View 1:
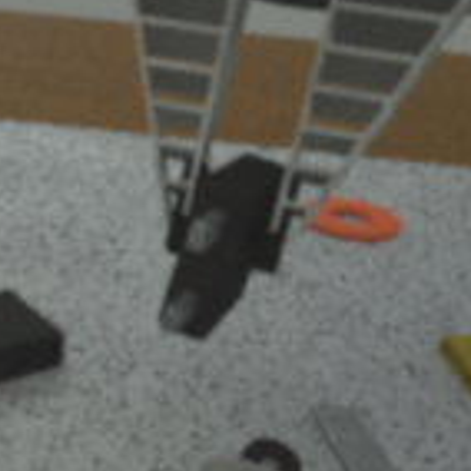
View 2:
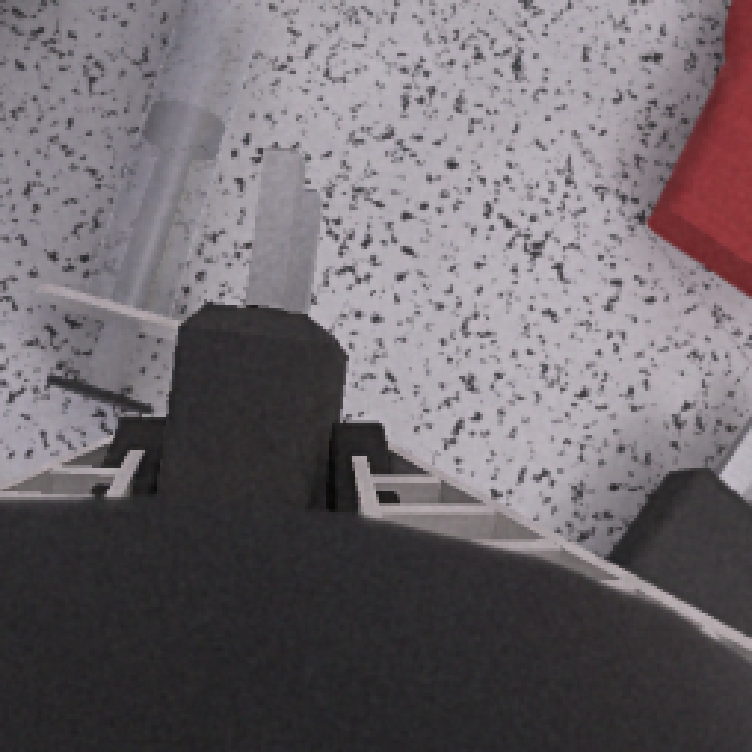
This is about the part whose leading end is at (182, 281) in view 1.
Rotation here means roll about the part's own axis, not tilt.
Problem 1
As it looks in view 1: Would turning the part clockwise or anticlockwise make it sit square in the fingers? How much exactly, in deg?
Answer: 6.9° anticlockwise
